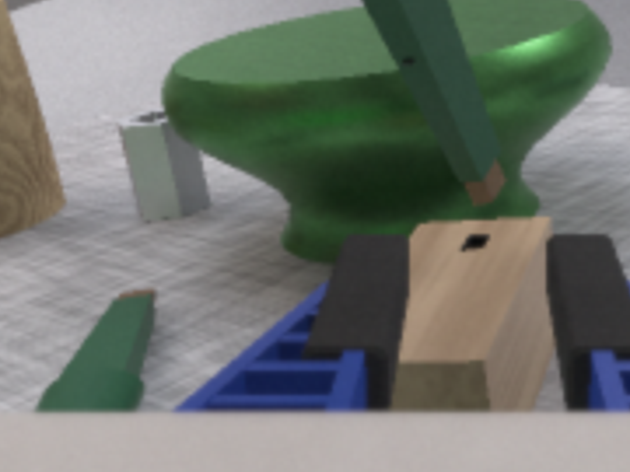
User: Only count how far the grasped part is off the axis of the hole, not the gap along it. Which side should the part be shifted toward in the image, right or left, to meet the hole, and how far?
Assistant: Left, 3.7 mm
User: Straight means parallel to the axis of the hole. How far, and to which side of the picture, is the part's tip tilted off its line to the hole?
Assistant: 14° to the right
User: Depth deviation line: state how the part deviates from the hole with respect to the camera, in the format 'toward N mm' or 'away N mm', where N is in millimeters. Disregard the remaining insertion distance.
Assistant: toward 3.8 mm
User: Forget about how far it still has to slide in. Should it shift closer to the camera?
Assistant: No
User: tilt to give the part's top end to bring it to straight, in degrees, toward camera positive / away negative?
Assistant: -18°
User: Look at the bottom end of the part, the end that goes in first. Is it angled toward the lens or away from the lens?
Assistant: away
